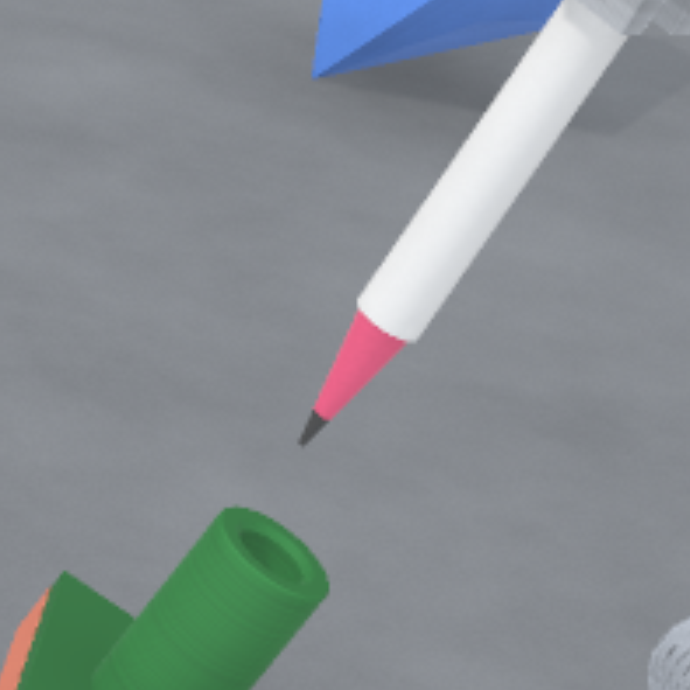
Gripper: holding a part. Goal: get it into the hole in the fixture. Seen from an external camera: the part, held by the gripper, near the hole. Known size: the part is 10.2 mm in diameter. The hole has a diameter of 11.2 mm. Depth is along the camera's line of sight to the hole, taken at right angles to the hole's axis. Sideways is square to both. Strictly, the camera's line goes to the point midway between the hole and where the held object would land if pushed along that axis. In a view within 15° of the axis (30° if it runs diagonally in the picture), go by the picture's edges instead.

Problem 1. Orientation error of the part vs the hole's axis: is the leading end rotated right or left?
Right
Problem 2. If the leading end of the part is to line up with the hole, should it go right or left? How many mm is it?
6.7 mm right
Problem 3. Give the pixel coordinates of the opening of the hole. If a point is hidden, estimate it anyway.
(275, 551)
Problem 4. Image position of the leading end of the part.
(301, 444)
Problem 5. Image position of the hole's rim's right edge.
(305, 575)
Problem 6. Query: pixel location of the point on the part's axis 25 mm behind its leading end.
(394, 308)
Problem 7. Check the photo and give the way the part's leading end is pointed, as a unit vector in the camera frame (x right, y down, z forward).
[-0.48, 0.79, 0.39]
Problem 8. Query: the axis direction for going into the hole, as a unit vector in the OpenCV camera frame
[-0.52, 0.74, 0.42]
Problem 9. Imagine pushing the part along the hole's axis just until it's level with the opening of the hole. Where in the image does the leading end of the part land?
(245, 514)
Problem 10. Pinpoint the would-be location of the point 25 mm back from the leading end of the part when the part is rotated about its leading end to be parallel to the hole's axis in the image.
(402, 316)
